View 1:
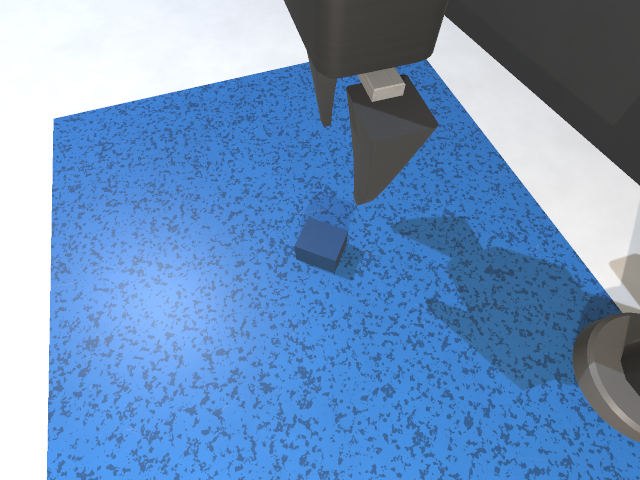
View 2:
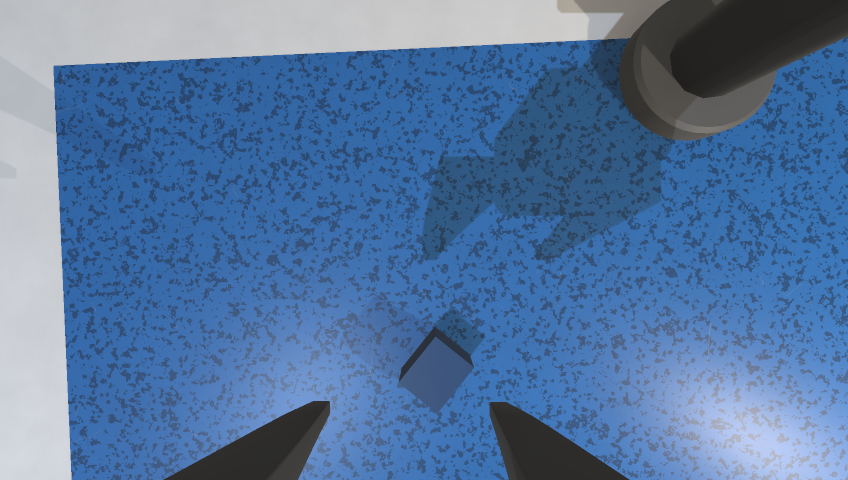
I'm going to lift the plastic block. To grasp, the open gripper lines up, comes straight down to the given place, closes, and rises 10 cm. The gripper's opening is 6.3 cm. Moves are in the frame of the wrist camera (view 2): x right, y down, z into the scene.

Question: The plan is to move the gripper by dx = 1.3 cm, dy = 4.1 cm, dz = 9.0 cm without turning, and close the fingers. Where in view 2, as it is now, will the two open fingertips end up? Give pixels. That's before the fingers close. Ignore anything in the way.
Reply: (386, 405) and (484, 406)

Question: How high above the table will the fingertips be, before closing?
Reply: 1.4 cm

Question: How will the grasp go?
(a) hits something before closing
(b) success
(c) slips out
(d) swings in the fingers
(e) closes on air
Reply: c
